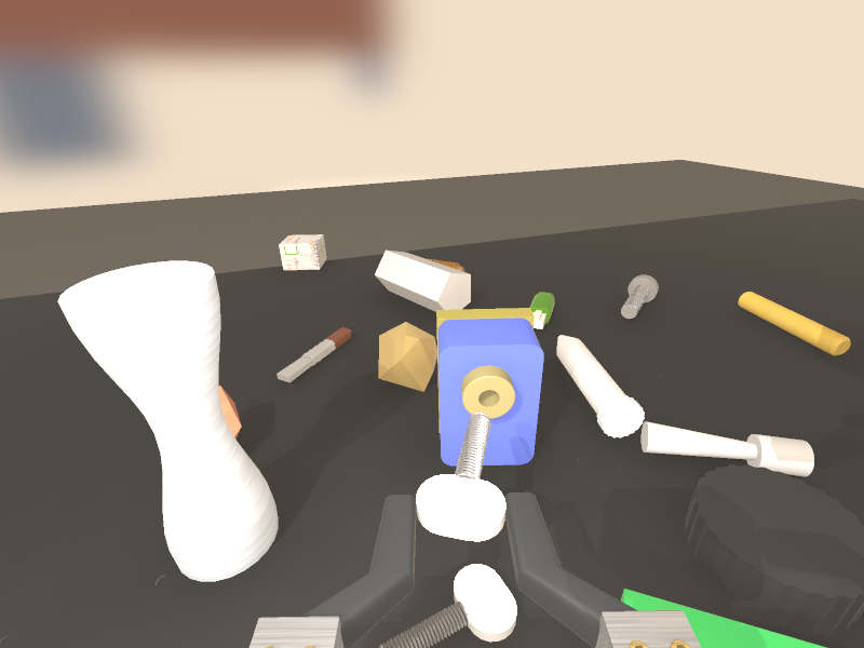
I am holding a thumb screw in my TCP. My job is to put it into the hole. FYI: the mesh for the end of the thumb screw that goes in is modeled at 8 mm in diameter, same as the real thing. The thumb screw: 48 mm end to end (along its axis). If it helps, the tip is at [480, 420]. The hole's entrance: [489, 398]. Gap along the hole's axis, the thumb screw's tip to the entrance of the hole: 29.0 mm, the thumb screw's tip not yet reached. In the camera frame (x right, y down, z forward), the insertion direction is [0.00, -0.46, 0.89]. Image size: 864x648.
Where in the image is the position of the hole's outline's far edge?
[490, 406]
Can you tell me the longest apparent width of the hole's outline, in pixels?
21
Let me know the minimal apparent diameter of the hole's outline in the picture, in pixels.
17
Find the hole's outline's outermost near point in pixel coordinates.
[487, 390]
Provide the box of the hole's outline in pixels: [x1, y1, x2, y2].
[478, 390, 499, 406]
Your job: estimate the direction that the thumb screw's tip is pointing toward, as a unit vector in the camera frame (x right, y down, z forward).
[0.24, -0.45, 0.86]
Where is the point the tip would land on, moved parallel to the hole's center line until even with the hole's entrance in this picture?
[473, 375]
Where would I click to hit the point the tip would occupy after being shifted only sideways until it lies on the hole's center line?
[498, 445]
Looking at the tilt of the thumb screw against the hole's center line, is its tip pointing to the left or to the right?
right
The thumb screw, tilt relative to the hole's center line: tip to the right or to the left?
right
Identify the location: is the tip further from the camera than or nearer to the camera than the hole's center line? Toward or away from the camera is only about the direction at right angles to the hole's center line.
nearer
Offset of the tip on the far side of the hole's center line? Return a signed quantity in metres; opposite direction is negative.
-0.0129
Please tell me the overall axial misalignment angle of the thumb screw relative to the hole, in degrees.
14
